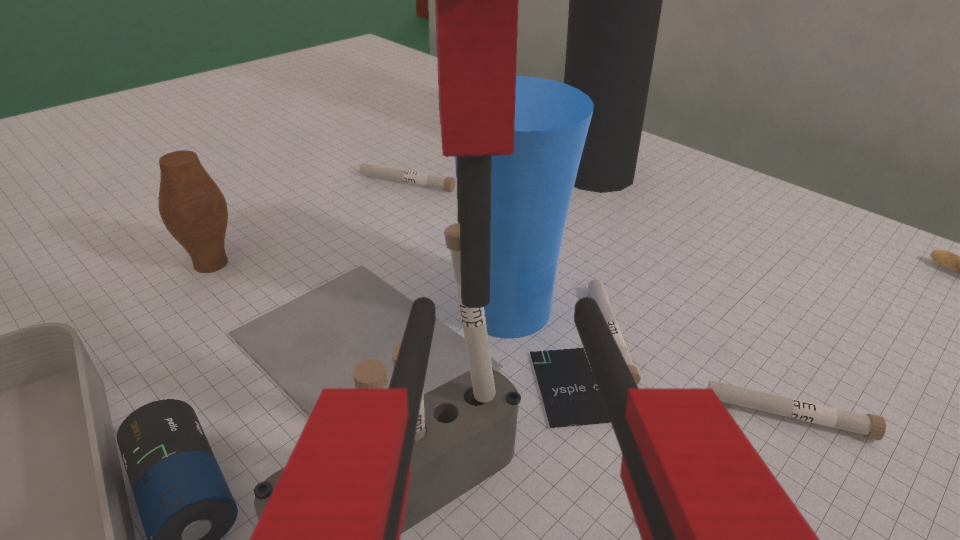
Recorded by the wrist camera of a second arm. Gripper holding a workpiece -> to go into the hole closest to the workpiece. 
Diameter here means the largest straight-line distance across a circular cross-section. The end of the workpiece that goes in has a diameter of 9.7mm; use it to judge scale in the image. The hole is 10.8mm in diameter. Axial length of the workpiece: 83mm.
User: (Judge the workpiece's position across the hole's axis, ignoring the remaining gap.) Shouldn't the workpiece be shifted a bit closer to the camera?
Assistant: No

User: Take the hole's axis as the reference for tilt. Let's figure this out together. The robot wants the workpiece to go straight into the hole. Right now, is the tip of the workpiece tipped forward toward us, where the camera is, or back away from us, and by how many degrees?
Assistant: Forward toward us, 7 degrees.

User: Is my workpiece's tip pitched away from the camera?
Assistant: No.

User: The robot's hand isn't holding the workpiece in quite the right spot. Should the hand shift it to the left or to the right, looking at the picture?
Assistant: It should shift it to the left.

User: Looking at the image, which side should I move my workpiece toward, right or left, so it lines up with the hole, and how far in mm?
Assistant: Left, 4.0 mm

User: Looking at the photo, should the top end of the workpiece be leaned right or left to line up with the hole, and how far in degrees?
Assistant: Right, 8°

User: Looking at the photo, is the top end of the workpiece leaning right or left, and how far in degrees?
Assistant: Left, 8°
